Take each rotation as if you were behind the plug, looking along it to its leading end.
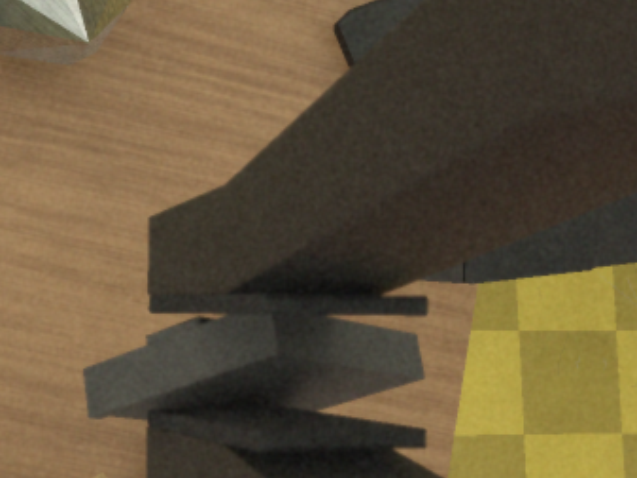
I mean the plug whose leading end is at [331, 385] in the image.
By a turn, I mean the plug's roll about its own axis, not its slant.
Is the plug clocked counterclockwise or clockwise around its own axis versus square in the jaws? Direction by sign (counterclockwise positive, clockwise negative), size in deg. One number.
17
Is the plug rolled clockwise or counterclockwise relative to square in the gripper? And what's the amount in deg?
counterclockwise, 17°
